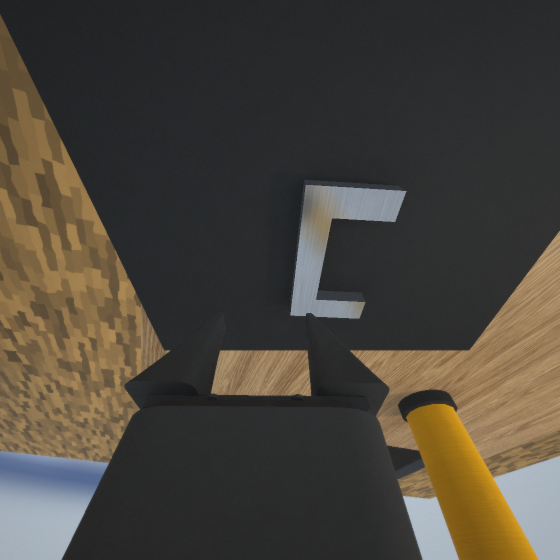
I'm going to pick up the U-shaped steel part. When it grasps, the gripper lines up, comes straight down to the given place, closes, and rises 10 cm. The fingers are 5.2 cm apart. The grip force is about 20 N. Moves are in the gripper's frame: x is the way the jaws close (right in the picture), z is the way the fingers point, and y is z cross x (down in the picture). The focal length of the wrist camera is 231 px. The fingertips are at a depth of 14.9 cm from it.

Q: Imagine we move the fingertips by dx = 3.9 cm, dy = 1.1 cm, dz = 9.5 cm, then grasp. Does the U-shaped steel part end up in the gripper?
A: Yes.
